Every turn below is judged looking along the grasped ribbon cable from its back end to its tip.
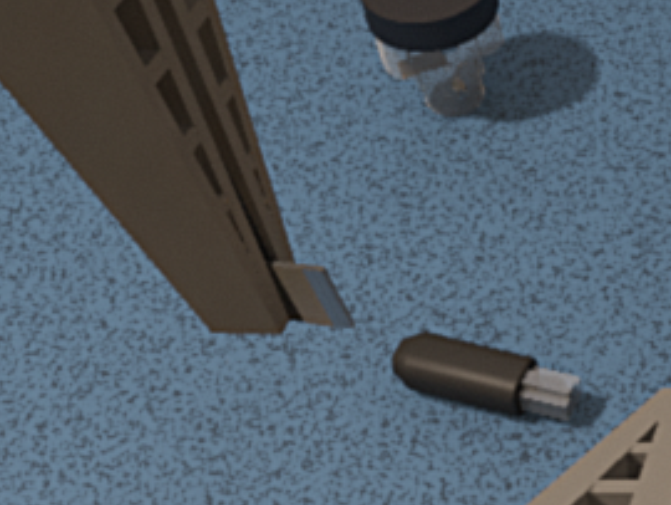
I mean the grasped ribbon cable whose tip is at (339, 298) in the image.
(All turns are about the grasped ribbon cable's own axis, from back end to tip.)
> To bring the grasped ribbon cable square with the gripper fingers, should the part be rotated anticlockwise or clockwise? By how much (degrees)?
5° anticlockwise
